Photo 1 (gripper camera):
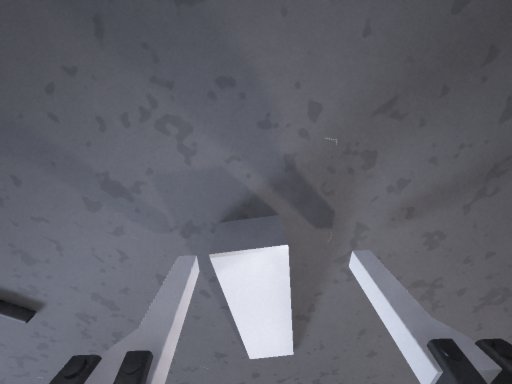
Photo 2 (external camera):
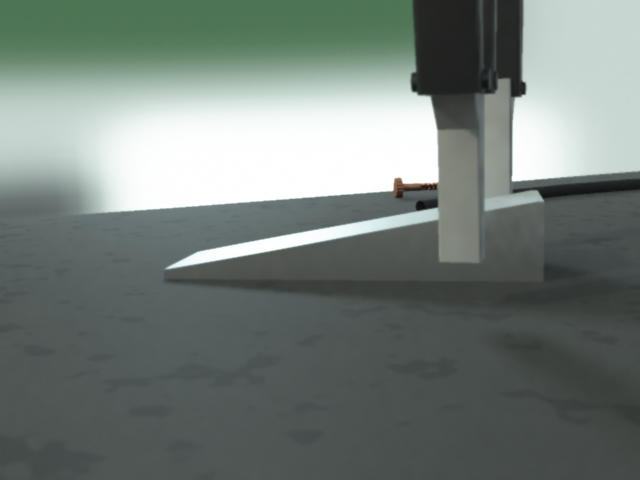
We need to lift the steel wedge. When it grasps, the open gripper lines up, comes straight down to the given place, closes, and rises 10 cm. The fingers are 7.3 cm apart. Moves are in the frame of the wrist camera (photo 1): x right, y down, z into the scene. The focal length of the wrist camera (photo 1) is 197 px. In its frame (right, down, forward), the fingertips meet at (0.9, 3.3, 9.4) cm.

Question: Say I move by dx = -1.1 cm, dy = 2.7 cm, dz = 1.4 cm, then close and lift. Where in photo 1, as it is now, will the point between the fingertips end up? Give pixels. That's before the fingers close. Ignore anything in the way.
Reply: (251, 301)

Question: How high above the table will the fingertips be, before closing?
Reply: 1.1 cm

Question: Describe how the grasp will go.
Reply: It's held firmly, and lifts cleanly.
